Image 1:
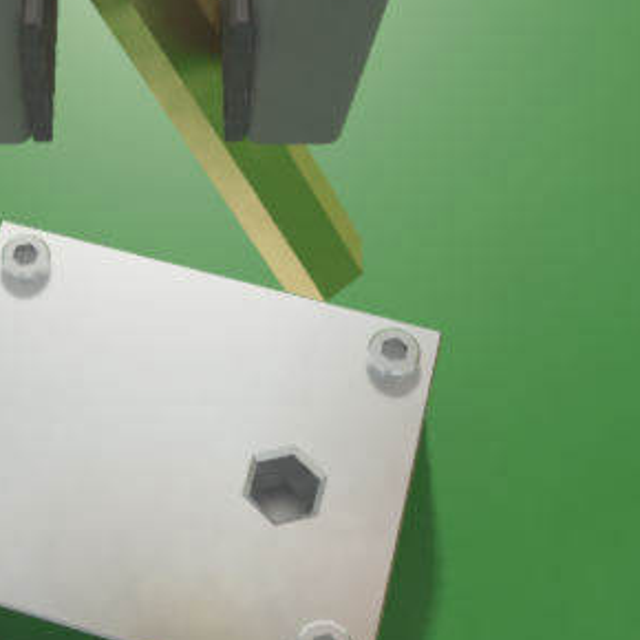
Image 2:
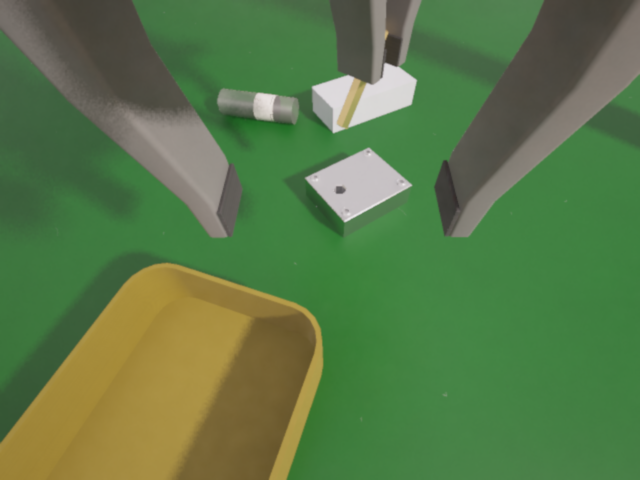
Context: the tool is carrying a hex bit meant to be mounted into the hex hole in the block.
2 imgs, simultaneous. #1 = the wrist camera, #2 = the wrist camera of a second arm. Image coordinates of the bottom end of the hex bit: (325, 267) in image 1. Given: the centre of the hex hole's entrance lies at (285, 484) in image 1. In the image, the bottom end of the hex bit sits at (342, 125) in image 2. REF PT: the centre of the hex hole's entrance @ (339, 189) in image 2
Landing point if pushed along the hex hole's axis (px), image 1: (286, 485)
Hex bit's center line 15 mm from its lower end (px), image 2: (352, 100)
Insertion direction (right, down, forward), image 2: [0.02, 0.58, 0.82]
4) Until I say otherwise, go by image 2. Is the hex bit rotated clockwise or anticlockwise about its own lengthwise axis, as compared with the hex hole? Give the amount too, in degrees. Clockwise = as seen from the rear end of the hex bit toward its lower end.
16° anticlockwise
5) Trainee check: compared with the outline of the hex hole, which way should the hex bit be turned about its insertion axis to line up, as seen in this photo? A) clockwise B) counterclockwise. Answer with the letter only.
A
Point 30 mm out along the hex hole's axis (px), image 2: (340, 156)
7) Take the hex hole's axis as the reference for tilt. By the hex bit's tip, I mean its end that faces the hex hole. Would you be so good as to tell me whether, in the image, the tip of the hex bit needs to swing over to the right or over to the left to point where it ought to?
It needs to swing 20° over to the right.
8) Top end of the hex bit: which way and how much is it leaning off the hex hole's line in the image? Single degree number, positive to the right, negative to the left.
20°
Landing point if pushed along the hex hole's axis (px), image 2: (339, 189)
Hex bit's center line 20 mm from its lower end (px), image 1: (243, 137)
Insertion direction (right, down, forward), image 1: [0.05, 0.55, 0.83]
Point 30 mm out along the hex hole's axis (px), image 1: (304, 376)
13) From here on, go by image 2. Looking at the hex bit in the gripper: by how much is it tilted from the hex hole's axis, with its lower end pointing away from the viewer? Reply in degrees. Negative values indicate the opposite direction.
-16
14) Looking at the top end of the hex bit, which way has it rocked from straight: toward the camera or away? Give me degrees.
Away from the camera, 16°
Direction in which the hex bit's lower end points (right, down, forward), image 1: [0.46, 0.59, 0.66]
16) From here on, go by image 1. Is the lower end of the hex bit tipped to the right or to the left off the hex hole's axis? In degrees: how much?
26° right
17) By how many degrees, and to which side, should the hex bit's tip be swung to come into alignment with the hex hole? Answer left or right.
26 degrees, left
